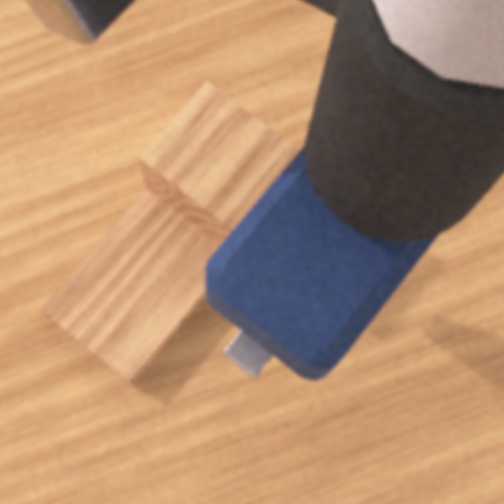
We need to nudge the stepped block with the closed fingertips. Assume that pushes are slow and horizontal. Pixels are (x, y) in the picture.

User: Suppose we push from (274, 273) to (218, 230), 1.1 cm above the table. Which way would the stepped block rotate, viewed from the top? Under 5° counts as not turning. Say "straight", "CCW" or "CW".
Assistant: straight

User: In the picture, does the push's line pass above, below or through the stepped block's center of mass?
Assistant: Through it

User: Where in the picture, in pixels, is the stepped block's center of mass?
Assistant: (196, 208)

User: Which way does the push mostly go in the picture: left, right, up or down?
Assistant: left
